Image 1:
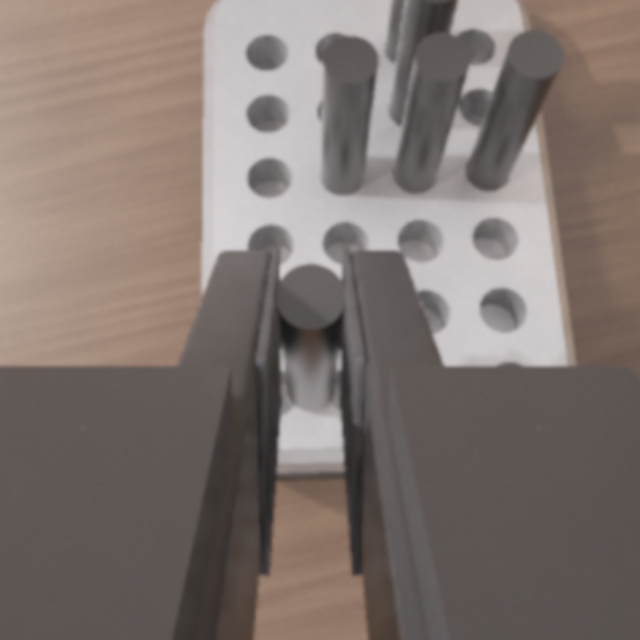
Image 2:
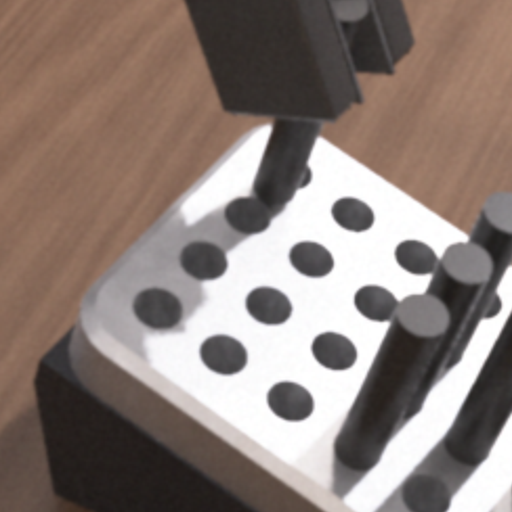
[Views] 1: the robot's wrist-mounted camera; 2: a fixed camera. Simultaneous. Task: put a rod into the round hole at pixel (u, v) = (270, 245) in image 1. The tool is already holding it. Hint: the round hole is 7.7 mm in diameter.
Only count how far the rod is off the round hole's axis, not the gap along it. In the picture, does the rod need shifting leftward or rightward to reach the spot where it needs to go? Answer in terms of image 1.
It needs shifting leftward.

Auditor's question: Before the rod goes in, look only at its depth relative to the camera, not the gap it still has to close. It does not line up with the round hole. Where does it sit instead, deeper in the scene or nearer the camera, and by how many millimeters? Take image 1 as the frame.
Nearer the camera, 24.4 mm

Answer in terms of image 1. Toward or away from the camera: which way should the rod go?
Away from the camera
